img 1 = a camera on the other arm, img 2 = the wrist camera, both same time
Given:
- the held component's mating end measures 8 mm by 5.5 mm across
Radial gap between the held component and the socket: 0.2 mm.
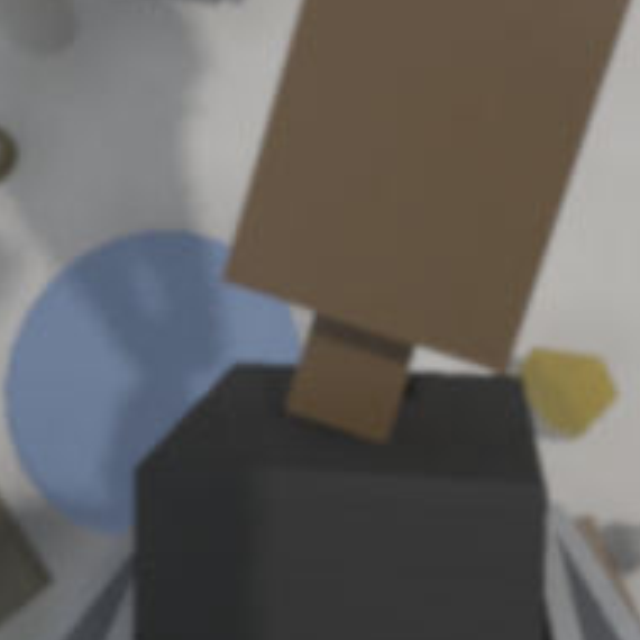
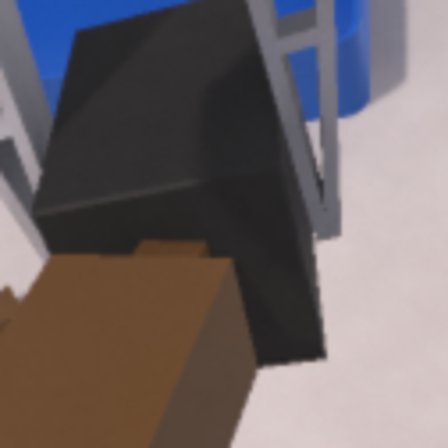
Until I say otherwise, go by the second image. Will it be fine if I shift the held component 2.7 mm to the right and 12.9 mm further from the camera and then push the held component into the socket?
Not yet. Swing the held component's back end 16° to the right and 3° nearer to the camera, pivoting on its tip. Then make that move, and guide it straight in.
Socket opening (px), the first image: (367, 386)
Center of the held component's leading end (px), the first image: (340, 415)
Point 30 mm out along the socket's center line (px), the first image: (375, 51)
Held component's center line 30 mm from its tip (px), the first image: (457, 39)
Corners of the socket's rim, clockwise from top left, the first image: (325, 375), (415, 379), (412, 397), (315, 392)
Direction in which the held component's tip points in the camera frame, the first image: [-0.29, 0.95, 0.14]
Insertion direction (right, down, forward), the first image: [-0.02, 1.00, 0.09]
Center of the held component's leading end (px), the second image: (179, 259)
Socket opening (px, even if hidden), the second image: (199, 337)
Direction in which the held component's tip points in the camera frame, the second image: [0.42, -0.61, 0.67]
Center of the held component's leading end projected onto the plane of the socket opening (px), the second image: (179, 252)
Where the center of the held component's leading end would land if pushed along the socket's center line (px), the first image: (340, 431)
